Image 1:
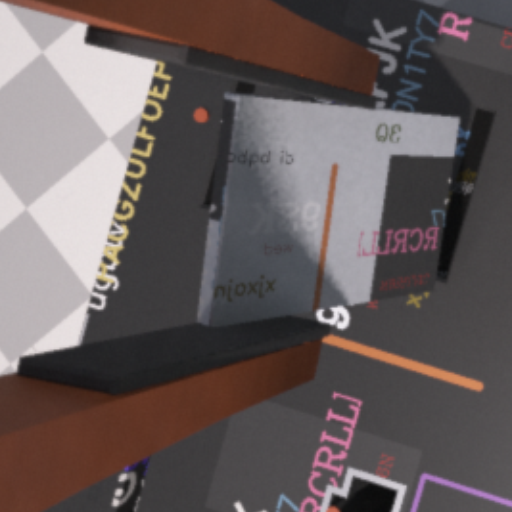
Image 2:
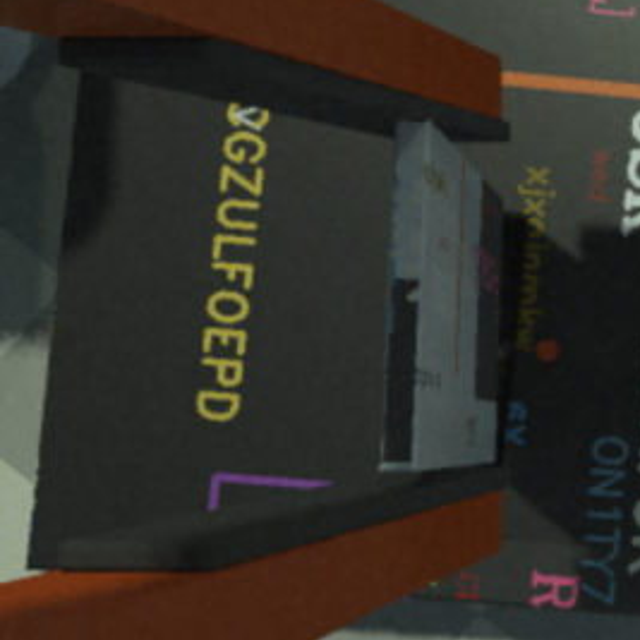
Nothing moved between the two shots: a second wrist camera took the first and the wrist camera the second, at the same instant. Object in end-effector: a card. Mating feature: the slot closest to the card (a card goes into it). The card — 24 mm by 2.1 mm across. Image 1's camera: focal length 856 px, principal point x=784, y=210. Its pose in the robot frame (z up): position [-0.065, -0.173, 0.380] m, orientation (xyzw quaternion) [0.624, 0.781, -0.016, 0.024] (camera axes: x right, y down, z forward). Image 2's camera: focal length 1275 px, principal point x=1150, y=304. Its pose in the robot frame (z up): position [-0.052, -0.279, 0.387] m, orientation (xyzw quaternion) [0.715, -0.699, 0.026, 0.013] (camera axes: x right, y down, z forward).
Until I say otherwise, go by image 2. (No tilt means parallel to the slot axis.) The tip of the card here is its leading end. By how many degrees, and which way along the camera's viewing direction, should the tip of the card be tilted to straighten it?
16° toward the camera
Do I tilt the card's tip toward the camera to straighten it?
Yes.
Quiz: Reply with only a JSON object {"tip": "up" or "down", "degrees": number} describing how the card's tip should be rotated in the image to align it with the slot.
{"tip": "up", "degrees": 4}
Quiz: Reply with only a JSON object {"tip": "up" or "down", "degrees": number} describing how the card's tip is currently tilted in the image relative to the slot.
{"tip": "down", "degrees": 4}
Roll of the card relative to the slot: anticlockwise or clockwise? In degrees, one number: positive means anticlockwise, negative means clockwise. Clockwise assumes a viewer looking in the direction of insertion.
+5
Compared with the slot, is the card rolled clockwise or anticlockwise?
Anticlockwise
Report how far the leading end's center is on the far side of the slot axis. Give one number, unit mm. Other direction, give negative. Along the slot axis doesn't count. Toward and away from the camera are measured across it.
-0.6
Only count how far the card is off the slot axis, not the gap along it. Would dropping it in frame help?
Yes
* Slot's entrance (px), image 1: x=459, y=193
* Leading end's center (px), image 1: x=441, y=203
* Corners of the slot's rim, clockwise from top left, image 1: x=475, y=107, x=492, y=112, x=444, y=279, x=426, y=274
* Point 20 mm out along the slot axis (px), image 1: x=385, y=191
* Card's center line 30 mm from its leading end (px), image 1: x=235, y=210
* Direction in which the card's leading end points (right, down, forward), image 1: [0.33, -0.03, 0.94]
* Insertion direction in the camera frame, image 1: [0.06, -0.01, 1.00]
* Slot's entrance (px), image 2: x=498, y=346
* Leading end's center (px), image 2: x=486, y=329
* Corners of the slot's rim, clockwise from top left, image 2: x=497, y=215, x=525, y=218, x=499, y=477, x=471, y=474
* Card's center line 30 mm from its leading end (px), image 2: x=411, y=295
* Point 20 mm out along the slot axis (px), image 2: x=383, y=350
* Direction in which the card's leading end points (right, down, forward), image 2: [-0.32, 0.10, 0.94]
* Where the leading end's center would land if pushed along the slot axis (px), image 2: x=505, y=329
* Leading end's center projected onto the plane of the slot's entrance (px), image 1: x=453, y=203
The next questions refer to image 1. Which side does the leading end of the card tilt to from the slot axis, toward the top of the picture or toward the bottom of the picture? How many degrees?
Up, 2 deg
